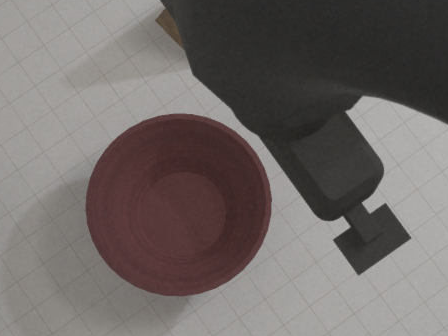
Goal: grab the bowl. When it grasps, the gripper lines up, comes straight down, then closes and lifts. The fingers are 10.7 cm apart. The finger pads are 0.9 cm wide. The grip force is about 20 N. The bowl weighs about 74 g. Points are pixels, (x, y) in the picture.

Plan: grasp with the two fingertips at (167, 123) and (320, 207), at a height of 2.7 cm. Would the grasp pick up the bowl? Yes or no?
No
